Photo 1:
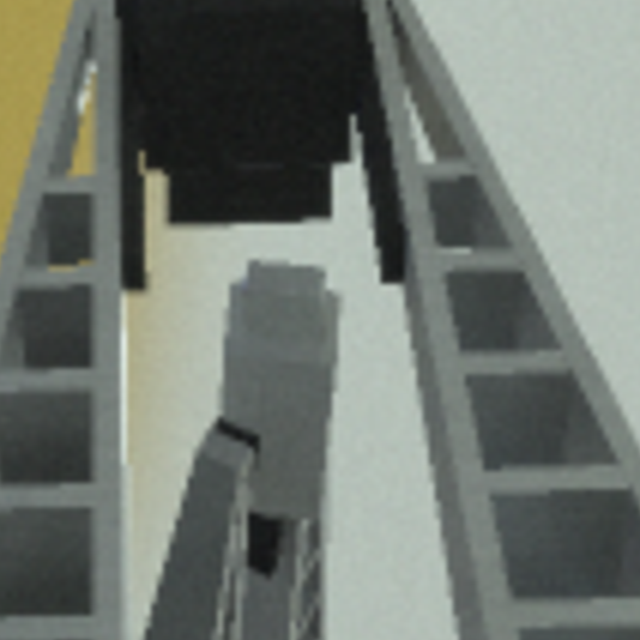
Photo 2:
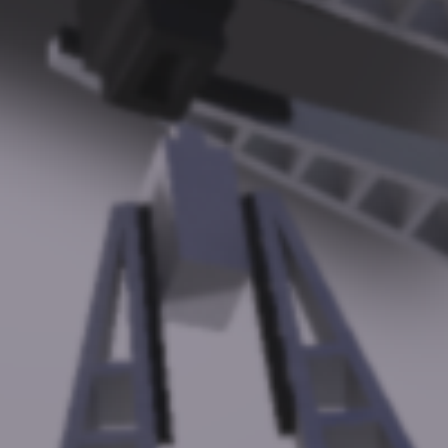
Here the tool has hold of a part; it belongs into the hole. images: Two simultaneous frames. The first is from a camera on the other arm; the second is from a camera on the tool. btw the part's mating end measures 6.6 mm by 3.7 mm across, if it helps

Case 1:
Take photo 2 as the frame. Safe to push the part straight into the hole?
Not yet. Tilt the part's rear end 4 deg farther from the camera, pivoting on its leading end. Roll it 8 deg clockwise, as seen from its rear end. Shift the part 3.8 mm closer to the camera. Then guide it straight in.
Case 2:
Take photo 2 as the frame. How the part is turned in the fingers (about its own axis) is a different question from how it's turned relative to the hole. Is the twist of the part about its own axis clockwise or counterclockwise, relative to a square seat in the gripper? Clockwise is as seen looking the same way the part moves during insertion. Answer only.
Clockwise
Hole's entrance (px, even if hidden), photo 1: (246, 184)
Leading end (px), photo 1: (285, 279)
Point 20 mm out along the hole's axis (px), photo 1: (251, 360)
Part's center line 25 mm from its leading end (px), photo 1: (271, 476)
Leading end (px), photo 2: (180, 146)
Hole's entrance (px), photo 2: (165, 77)
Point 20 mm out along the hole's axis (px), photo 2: (184, 193)
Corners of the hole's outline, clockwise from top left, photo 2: (161, 49), (196, 60), (168, 105), (134, 95)
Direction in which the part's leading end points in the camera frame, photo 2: [-0.03, -0.58, 0.81]
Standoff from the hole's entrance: 8.2 mm
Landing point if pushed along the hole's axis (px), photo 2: (172, 101)
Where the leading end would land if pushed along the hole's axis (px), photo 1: (284, 203)
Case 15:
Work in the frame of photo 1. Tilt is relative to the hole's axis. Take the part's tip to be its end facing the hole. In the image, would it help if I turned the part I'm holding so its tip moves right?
No
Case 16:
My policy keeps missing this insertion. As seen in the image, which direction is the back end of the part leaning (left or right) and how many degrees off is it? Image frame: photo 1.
Left, 3 degrees
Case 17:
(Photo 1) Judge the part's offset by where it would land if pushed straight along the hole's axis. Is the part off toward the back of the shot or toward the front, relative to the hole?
Toward the front
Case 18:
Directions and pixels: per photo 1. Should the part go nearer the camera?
No
